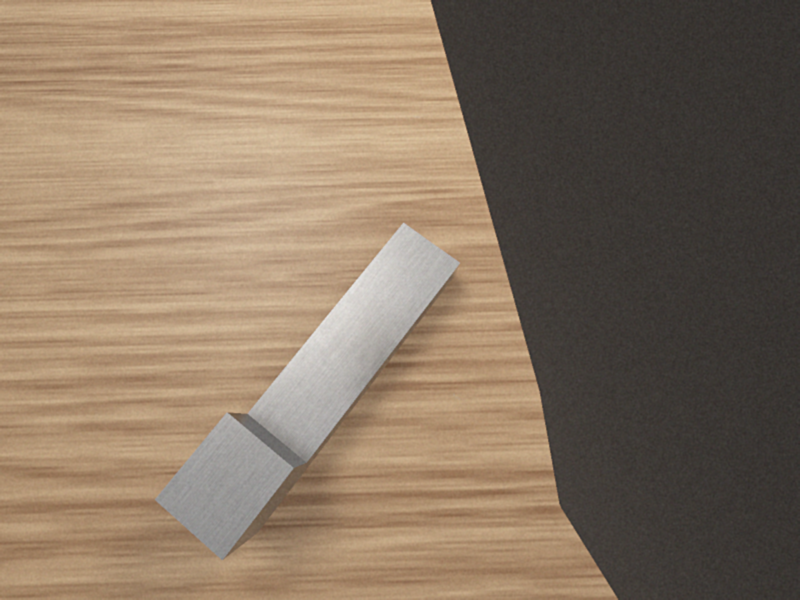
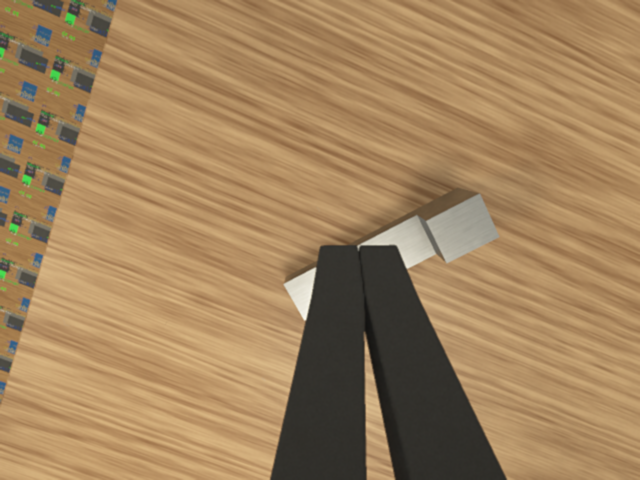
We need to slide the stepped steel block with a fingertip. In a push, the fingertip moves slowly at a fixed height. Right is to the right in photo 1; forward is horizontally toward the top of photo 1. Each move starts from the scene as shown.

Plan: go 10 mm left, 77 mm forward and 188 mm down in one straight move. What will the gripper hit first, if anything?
The stepped steel block

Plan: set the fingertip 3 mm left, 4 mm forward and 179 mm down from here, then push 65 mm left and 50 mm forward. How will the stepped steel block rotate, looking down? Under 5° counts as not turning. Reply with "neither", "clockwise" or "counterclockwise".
counterclockwise

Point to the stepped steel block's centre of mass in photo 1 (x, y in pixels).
(309, 398)
